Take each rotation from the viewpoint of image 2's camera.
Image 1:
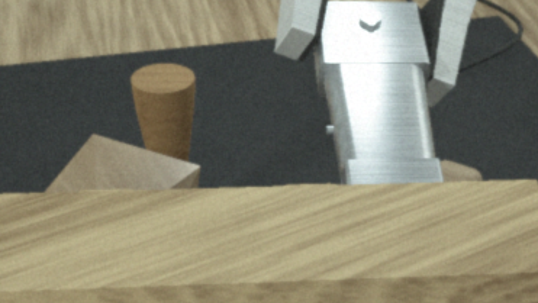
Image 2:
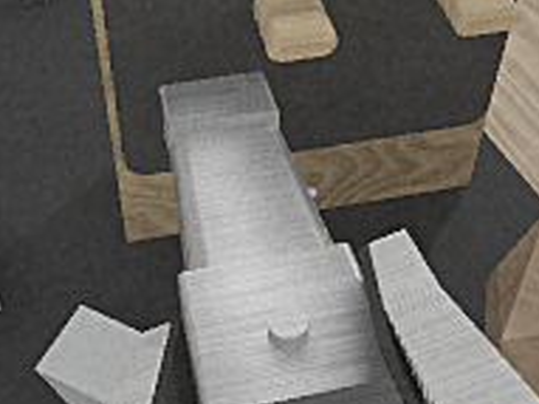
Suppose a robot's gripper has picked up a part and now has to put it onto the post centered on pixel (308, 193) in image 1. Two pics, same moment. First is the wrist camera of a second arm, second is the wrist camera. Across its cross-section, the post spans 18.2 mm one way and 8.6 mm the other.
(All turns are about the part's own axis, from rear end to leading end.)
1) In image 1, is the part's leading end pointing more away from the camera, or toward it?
Toward

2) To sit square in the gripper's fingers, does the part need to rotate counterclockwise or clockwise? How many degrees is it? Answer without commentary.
Counterclockwise, 21°
